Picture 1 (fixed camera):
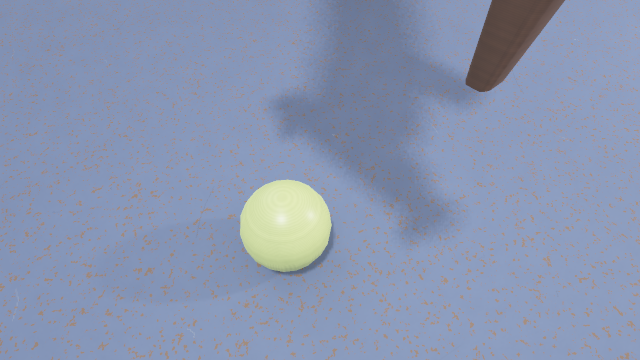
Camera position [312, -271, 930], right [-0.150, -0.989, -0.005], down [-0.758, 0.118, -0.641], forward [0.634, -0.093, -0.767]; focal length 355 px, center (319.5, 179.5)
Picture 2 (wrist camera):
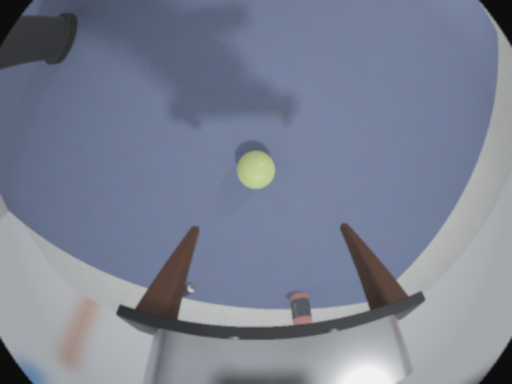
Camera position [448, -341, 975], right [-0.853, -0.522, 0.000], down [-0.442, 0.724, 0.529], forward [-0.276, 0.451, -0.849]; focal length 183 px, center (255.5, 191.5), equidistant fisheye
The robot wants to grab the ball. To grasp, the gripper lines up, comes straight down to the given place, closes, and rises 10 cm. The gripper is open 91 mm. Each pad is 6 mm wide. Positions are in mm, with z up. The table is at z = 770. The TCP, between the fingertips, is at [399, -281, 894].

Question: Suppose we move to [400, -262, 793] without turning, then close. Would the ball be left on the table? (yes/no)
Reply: no

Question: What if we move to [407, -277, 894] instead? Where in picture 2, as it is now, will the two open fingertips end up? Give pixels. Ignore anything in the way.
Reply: [187, 227] and [329, 225]

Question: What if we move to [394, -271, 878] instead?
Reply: [206, 223] and [328, 221]

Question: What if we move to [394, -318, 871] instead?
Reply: [238, 170] and [367, 171]

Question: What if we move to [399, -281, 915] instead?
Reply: [192, 254] and [352, 249]

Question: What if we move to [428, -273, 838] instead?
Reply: [183, 176] and [287, 174]

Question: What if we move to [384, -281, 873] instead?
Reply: [225, 217] and [343, 214]

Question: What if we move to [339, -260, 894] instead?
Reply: [262, 273] and [363, 263]

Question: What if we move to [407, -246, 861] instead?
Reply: [187, 222] and [292, 223]
